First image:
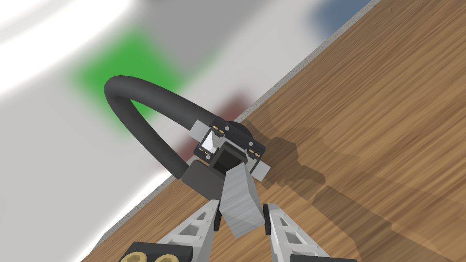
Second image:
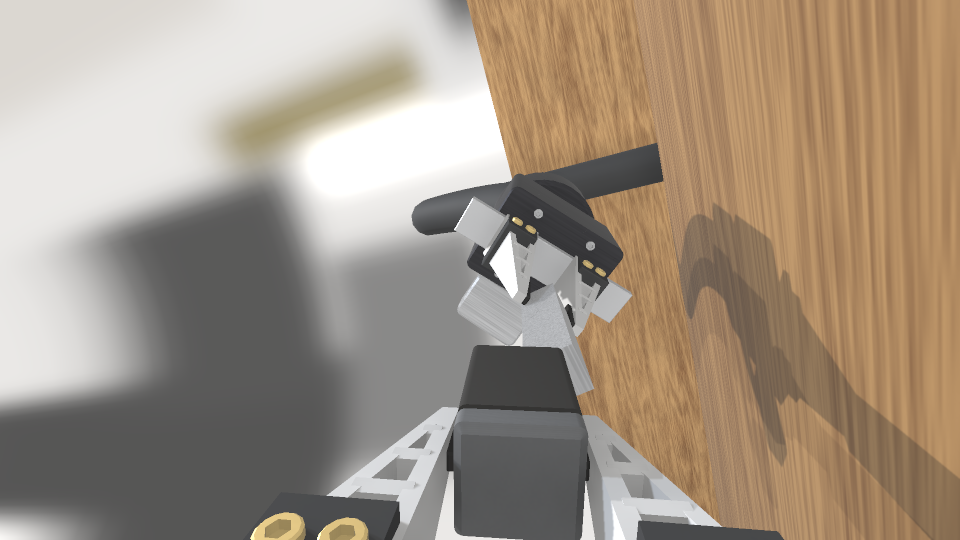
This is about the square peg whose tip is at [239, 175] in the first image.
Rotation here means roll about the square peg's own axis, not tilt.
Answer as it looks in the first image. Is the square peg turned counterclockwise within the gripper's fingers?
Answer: yes

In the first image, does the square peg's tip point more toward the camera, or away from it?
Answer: away
